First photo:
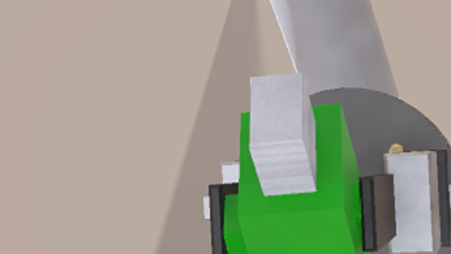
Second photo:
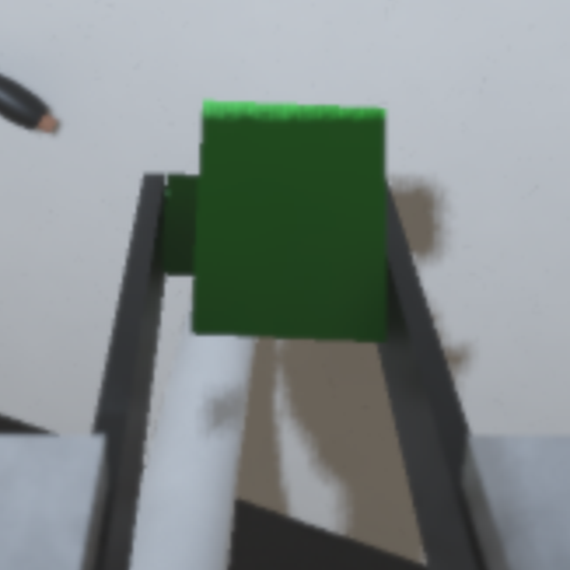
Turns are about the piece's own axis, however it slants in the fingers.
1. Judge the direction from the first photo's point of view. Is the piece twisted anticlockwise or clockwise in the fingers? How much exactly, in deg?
Anticlockwise, 2°
